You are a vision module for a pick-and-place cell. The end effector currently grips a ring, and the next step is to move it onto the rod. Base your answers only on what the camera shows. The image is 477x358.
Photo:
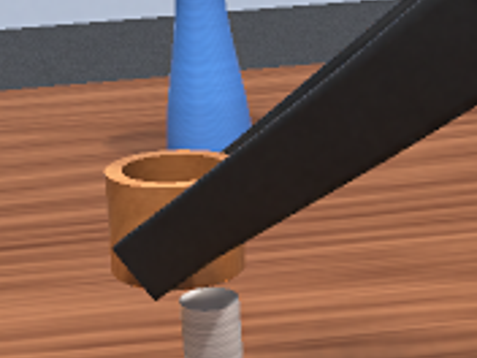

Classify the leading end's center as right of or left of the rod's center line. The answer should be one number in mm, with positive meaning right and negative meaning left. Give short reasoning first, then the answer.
Leading end at (178, 267), rod at (209, 299)
Gap along the axis ≈ 6.9 mm
Pushed straight on, it lands at (181, 297)
Its miss has a component of 27.5 px left
Scale that way ≈ 4.68 px/mm
Offset = 27.5 / 4.68 = 5.9 mm
=> -5.9

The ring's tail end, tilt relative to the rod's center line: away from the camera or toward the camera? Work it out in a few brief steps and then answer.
Leading end at (178, 267)
20 mm back along its center line: (174, 176)
If it were straight, that would be at (171, 177)
The difference has a component of 1.1 px away from the camera
At about 1.5 px/mm, that's 1.1 / 1.5 = 0.7 mm
Its tail end leans asin(0.7 / 20) = 2° that way, so its leading end points toward the camera
=> Away

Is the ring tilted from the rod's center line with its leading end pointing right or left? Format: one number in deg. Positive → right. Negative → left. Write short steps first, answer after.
Leading end at (178, 267)
20 mm back along its center line: (174, 176)
If it were straight, that would be at (171, 177)
The difference has a component of 2.8 px right
At about 4.83 px/mm, that's 2.8 / 4.83 = 0.6 mm
Its tail end leans asin(0.6 / 20) = 2° that way, so its leading end points left
=> -2
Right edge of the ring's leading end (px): (245, 263)
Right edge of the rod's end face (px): (238, 296)
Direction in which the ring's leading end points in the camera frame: [0.03, 0.94, 0.34]
